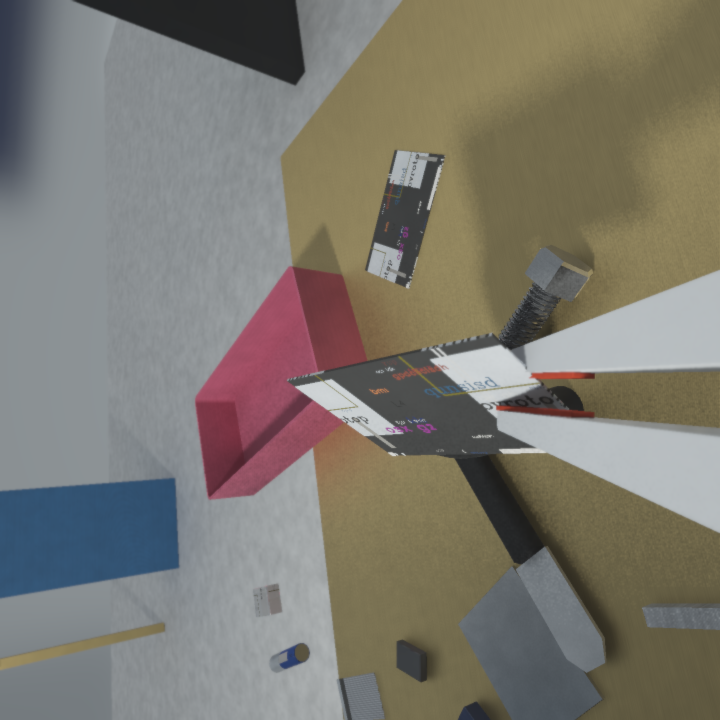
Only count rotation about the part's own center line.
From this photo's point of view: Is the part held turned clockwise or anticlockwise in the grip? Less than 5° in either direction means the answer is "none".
clockwise
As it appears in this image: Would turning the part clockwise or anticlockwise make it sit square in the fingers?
anticlockwise
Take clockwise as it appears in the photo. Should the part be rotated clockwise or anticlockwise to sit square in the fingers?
anticlockwise
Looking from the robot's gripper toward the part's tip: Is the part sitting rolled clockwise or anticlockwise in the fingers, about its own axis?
clockwise
